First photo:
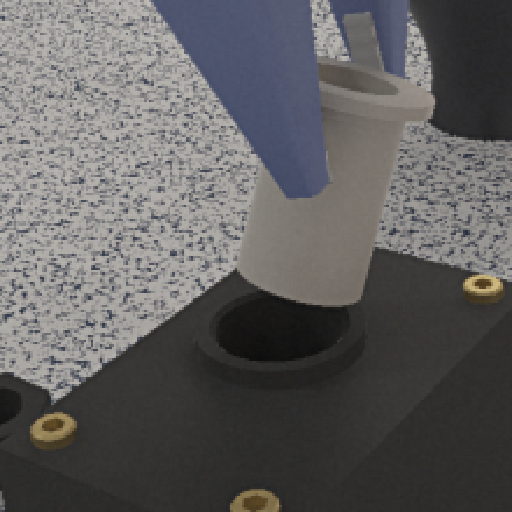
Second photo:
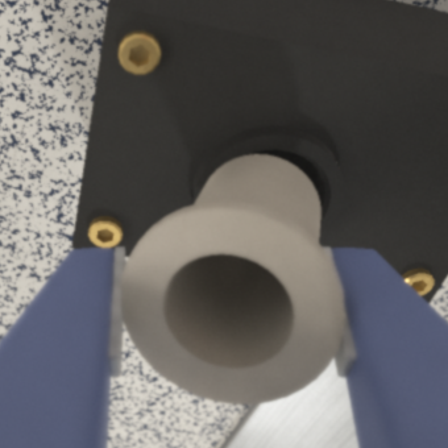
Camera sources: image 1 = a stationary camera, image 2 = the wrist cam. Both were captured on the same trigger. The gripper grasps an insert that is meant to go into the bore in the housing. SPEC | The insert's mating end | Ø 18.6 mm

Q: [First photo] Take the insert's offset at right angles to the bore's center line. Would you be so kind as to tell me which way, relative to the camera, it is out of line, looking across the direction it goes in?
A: Away from the camera
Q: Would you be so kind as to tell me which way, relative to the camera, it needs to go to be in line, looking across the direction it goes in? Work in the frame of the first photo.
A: Toward the camera
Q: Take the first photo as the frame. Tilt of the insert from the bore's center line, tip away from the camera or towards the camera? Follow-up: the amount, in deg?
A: towards, 9°
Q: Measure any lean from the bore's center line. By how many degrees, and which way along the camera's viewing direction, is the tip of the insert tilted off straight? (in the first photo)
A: 9° toward the camera
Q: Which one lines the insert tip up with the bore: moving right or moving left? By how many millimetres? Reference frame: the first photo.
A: left, 3 mm
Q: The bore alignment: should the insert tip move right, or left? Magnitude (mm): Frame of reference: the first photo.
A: left, 3 mm
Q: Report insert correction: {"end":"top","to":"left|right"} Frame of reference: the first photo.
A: {"end":"top","to":"left"}
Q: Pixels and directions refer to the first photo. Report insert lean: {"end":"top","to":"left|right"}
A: {"end":"top","to":"right"}
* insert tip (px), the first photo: (298, 278)
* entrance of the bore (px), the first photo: (279, 323)
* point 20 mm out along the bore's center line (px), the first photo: (269, 197)
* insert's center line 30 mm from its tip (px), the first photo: (348, 79)
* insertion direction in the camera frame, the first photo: [0.07, 0.96, 0.29]
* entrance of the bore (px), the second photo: (268, 202)
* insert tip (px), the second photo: (258, 212)
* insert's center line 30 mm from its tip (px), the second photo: (227, 312)
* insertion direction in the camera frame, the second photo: [0.00, -0.62, 0.78]
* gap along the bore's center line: 6 mm
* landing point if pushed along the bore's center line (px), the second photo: (253, 190)
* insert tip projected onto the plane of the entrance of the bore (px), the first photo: (301, 316)
